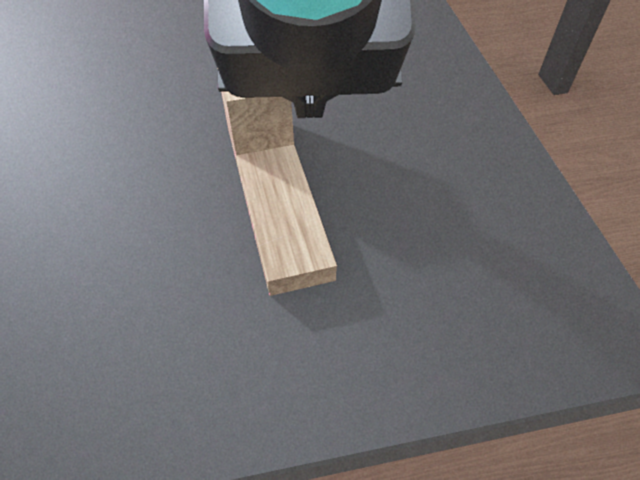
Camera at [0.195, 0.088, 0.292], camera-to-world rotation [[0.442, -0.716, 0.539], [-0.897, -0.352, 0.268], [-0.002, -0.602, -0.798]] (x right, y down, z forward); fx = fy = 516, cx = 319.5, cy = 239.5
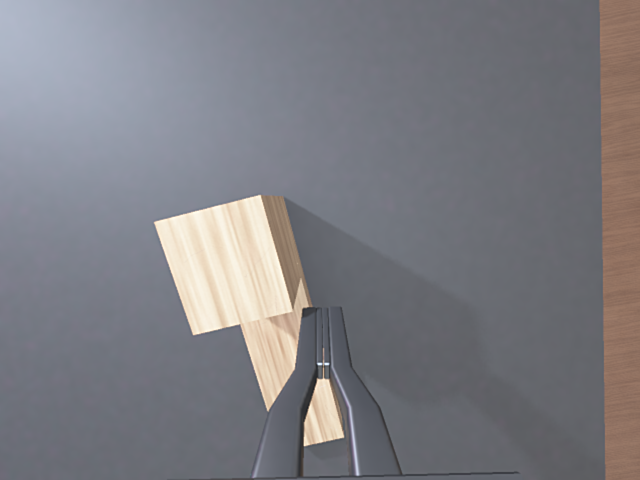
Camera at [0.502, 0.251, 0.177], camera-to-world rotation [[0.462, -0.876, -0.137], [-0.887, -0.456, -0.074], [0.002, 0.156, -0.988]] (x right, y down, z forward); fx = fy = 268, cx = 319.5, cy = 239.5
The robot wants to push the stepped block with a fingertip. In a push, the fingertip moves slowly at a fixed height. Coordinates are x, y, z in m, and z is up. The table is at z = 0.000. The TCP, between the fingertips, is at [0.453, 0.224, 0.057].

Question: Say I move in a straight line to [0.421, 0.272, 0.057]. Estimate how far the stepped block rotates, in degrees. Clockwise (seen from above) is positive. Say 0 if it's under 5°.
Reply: 0

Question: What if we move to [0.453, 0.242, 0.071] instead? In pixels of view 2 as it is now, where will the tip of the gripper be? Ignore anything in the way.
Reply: [283, 311]

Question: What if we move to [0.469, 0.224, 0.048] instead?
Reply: [336, 281]

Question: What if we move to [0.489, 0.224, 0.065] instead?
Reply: [360, 253]

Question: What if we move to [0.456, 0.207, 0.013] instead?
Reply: [346, 293]

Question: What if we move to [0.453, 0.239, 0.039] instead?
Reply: [296, 288]

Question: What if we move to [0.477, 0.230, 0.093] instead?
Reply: [338, 295]

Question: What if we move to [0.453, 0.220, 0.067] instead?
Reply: [329, 329]
